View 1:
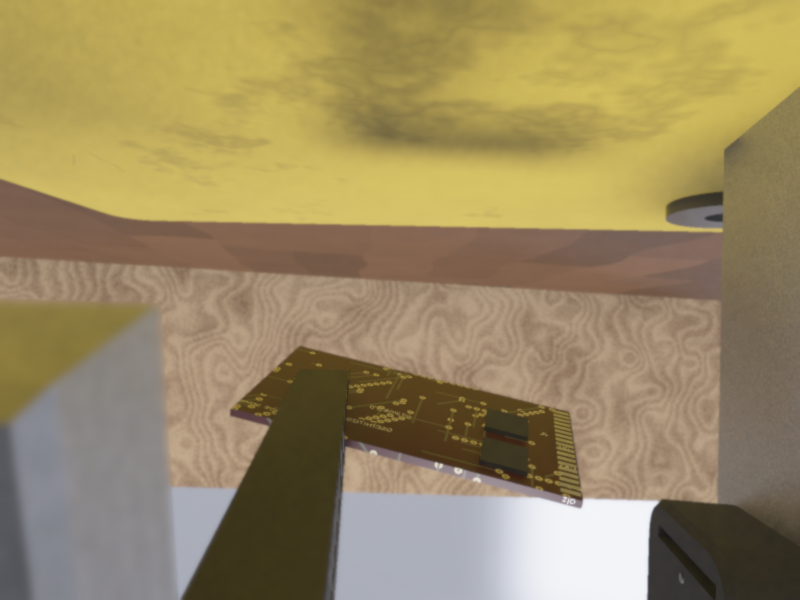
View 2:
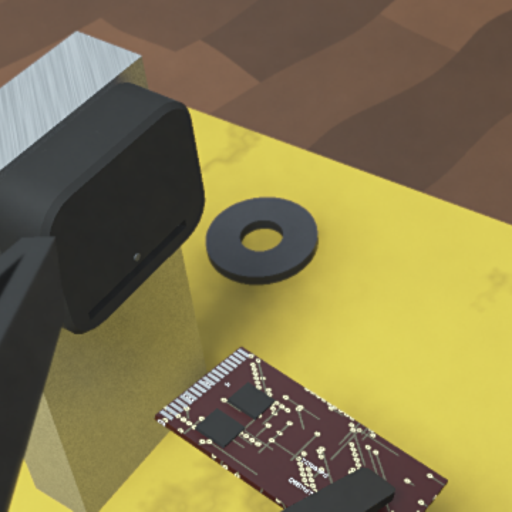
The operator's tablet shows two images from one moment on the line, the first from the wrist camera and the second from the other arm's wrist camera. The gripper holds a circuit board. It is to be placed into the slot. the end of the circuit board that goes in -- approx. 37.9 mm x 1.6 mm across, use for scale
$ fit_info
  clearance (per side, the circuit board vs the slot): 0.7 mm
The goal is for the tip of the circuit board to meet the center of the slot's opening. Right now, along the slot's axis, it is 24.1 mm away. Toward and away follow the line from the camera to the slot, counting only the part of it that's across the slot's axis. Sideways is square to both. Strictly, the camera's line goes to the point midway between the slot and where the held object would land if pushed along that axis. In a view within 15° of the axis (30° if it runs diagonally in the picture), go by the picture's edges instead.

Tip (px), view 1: x=575, y=453
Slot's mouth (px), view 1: x=682, y=557
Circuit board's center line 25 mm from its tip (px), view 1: x=455, y=423
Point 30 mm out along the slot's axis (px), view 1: x=537, y=543
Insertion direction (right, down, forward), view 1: [0.99, 0.04, -0.15]
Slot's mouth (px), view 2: x=139, y=268
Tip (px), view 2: x=199, y=380
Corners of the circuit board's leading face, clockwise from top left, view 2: x=155, y=414, x=241, y=345, x=239, y=350, x=153, y=418
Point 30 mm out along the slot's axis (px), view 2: x=229, y=311
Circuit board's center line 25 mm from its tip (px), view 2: x=276, y=432
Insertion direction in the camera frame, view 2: [-0.83, -0.33, 0.44]
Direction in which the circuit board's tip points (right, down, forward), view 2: [-0.82, -0.47, 0.33]
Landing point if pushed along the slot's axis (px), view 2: x=129, y=344
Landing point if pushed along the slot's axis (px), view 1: x=699, y=463
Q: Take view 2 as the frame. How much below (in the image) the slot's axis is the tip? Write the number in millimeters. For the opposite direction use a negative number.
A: 19.1
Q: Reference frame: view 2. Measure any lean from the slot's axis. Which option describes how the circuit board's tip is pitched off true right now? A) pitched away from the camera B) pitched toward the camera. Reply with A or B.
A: B
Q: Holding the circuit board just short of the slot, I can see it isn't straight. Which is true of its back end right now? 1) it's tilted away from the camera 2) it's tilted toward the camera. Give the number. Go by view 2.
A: 1
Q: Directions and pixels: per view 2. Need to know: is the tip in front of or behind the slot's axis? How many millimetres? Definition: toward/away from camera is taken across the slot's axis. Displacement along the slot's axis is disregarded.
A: Behind, 13.5 mm
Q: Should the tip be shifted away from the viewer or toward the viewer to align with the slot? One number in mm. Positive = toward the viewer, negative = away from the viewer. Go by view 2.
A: 13.5
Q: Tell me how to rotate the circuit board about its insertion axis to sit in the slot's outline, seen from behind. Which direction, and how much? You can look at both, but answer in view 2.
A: Counterclockwise, 18.6 degrees
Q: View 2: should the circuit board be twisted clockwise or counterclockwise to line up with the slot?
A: counterclockwise
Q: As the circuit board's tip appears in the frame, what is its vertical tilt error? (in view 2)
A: Tip tilted up
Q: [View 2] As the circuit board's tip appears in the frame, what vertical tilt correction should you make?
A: Tip tilted down
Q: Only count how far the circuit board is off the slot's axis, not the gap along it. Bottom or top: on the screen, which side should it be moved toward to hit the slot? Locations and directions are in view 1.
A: bottom
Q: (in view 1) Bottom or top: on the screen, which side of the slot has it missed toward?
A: top
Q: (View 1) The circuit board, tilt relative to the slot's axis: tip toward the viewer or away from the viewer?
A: Away
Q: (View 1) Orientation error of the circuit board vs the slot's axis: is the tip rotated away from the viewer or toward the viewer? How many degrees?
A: Away, 3.2°
